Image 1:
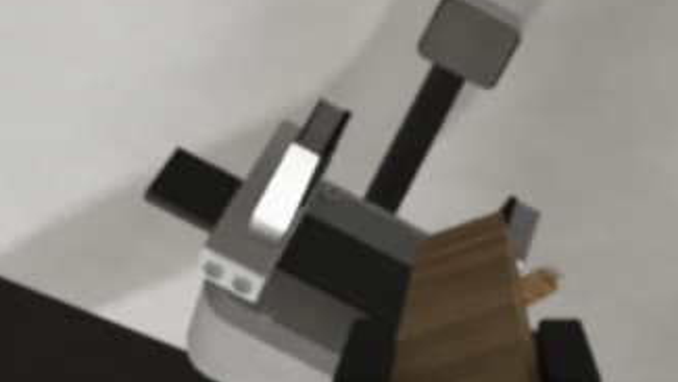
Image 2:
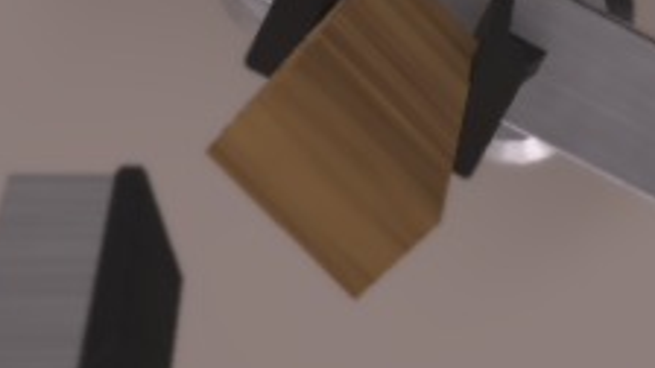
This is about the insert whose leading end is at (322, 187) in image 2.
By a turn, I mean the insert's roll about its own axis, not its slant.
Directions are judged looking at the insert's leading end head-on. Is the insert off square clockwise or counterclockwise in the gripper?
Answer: Clockwise
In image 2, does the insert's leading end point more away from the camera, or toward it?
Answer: Toward
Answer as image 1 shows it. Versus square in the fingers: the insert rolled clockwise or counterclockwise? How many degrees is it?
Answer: Counterclockwise, 19°
